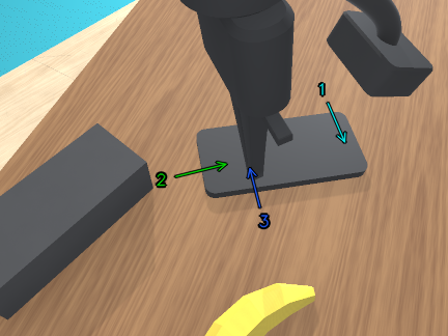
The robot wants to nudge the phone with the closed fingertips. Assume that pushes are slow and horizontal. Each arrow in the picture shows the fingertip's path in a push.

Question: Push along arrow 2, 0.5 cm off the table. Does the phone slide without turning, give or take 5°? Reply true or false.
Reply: true
